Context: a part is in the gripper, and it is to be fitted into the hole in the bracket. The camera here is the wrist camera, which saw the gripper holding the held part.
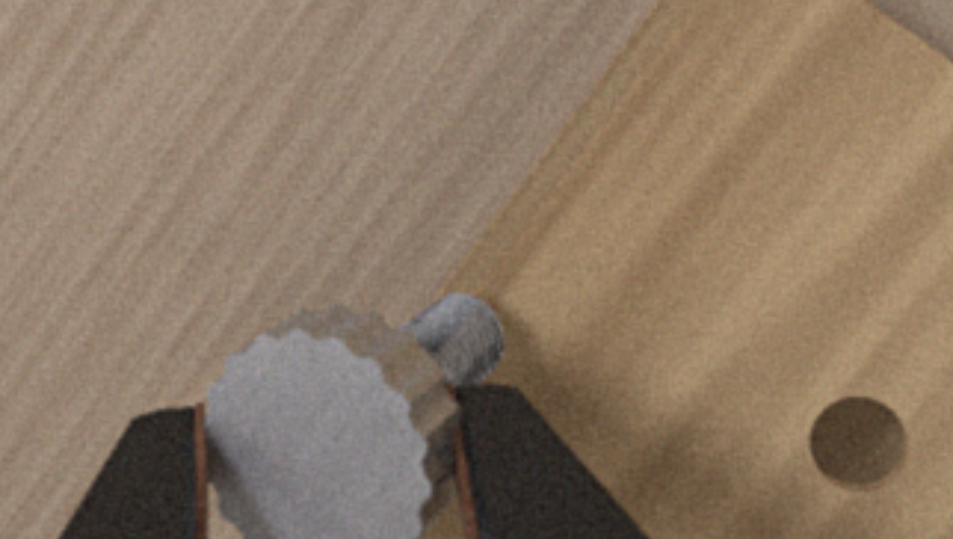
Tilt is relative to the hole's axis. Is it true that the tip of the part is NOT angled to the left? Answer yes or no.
yes

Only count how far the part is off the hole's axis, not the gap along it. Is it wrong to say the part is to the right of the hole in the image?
Yes

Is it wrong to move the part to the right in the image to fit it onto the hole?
No

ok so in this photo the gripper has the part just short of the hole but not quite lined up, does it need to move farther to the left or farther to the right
farther to the right

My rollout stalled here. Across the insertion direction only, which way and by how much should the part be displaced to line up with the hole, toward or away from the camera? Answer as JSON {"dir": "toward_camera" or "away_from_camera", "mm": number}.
{"dir": "away_from_camera", "mm": 17}
